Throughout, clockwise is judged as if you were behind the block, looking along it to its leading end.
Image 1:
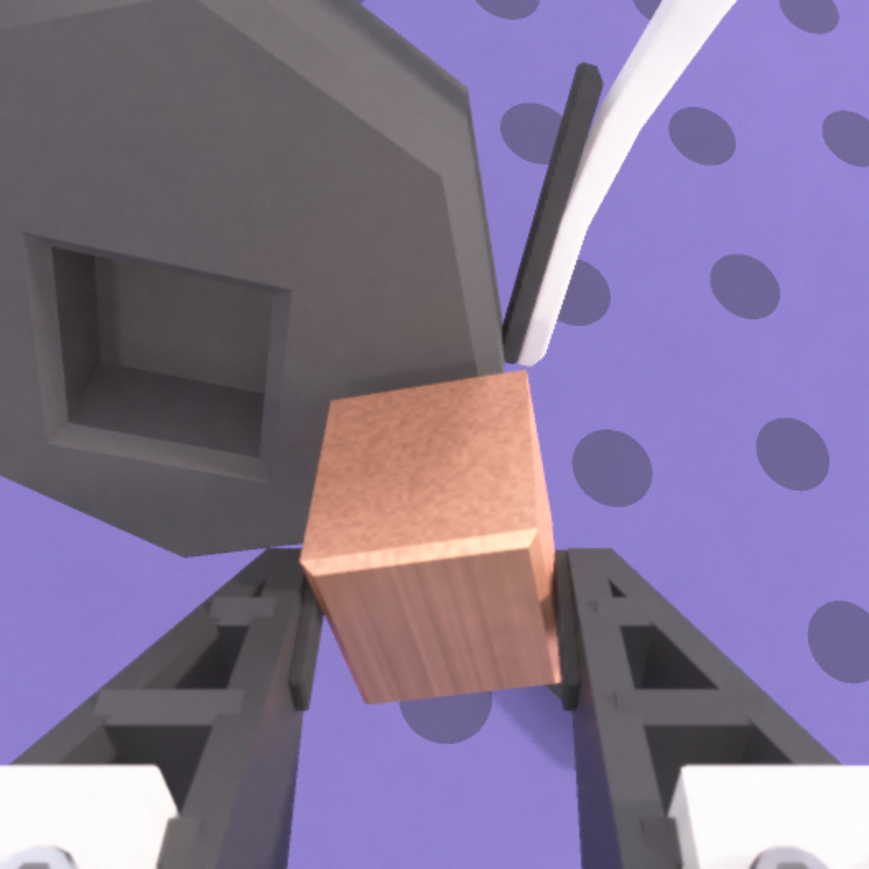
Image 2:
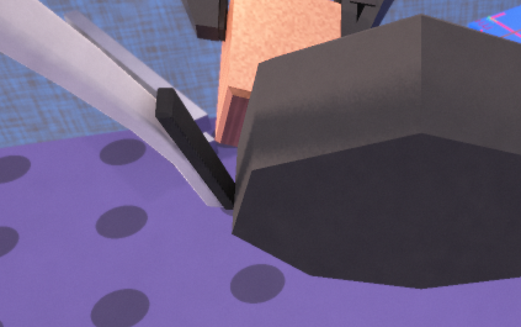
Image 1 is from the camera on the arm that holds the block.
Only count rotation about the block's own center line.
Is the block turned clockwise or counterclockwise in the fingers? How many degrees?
11 degrees counterclockwise
